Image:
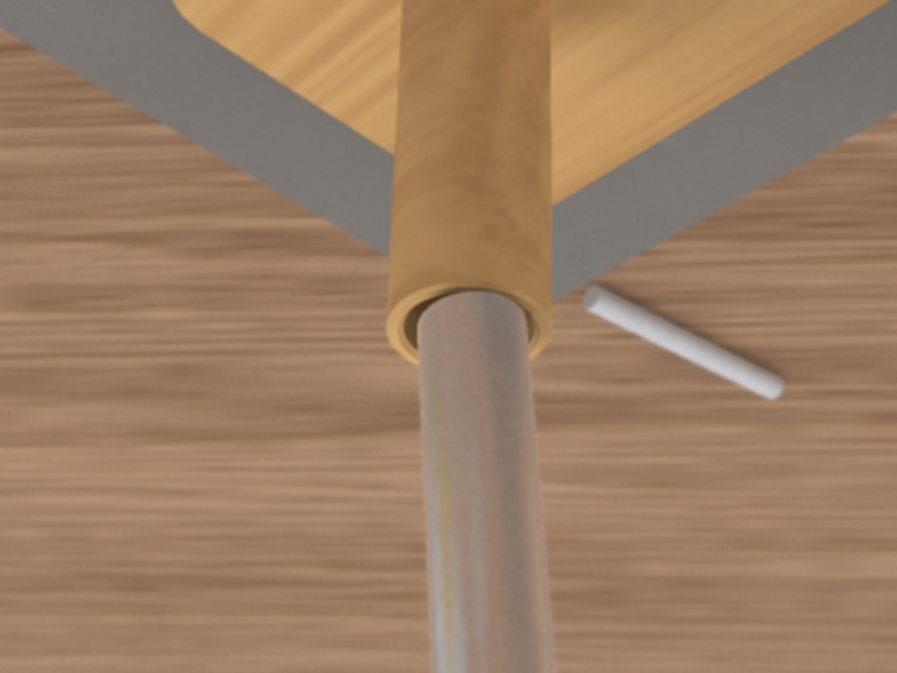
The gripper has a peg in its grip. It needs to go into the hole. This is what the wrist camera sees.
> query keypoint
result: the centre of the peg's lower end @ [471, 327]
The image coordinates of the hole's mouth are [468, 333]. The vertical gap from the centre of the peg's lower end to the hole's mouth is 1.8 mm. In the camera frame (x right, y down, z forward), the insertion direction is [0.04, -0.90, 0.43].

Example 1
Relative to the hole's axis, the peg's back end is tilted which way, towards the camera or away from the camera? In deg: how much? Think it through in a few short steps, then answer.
If it were straight, the peg would be seen about 56° from end-on
It's seen about 51° from end-on
Its back end leans 56 - 51 = 5° towards the camera, so its tip points away from the camera
Answer: towards, 5°
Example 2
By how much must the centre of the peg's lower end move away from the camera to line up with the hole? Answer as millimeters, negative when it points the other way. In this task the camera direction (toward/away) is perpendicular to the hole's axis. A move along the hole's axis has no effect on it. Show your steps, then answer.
Tip at [471, 327], hole at [468, 333]
Gap along the axis ≈ 1.8 mm
Pushed straight in, it lands at [472, 312]
Its miss has a component of 20.9 px towards the camera
Scale that way ≈ 5.54 px/mm
Offset = 20.9 / 5.54 = 3.8 mm
Answer: +3.8
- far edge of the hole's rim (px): [468, 369]
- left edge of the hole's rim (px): [403, 332]
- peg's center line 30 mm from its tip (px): [487, 581]
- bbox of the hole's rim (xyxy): [403, 295, 534, 369]
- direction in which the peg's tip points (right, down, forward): [-0.02, -0.86, 0.50]
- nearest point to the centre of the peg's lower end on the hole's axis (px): [468, 348]
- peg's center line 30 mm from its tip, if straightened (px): [466, 594]
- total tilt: 6°
